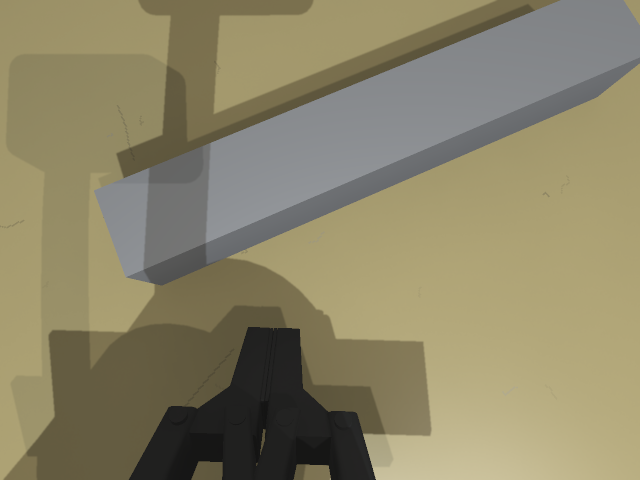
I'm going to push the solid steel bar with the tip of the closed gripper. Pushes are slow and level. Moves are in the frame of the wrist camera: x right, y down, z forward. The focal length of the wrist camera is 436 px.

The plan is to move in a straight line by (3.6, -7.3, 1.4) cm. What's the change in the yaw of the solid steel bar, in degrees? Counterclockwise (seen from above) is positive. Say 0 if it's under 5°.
-14

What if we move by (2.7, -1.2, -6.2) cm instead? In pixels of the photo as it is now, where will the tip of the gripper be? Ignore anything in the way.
(386, 355)

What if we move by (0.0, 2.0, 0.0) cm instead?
(274, 403)

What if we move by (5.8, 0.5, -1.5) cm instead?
(467, 370)

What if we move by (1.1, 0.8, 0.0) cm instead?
(307, 366)
